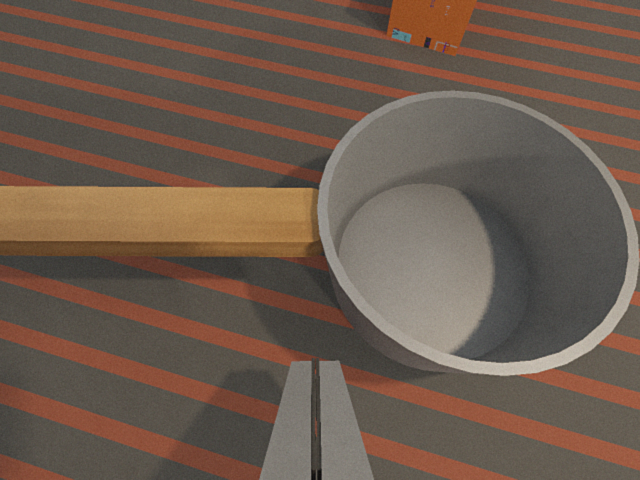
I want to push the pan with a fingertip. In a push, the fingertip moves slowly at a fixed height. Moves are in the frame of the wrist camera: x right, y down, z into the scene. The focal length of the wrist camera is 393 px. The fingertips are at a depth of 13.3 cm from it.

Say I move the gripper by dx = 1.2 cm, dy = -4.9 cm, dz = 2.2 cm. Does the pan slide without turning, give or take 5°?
No

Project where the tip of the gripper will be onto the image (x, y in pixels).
[345, 233]

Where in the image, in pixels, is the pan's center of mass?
[422, 247]
